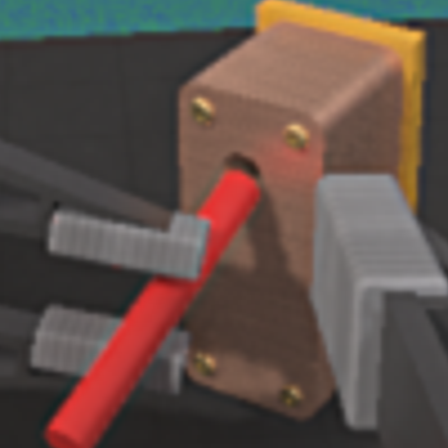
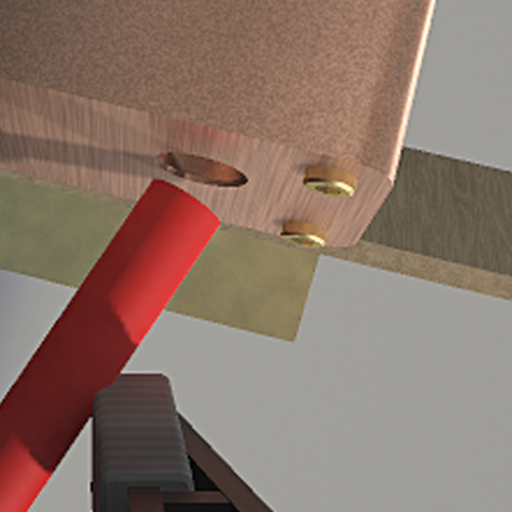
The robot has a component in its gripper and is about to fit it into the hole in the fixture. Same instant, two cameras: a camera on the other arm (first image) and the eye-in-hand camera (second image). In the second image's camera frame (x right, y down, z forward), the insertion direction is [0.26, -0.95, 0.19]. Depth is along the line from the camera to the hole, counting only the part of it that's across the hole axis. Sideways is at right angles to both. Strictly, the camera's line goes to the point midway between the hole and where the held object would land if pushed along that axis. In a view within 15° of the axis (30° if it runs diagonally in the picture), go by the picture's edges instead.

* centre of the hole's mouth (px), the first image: [241, 175]
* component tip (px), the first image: [242, 187]
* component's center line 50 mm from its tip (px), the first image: [106, 385]
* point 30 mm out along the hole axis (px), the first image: [154, 246]
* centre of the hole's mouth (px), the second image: [200, 170]
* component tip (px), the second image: [186, 202]
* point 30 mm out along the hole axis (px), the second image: [123, 470]
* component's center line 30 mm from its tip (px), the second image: [13, 457]
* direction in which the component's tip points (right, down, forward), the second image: [0.56, -0.82, 0.13]
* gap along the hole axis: 3 mm
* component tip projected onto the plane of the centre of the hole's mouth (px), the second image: [193, 173]
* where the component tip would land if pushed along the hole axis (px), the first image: [250, 180]
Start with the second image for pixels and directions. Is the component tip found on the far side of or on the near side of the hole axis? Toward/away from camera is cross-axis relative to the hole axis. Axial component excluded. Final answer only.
far side
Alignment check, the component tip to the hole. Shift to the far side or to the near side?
near side
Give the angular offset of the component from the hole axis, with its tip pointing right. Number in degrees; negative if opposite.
19
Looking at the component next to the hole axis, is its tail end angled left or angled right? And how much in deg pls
left, 19 deg
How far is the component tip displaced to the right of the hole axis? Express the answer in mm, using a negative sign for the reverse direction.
-1
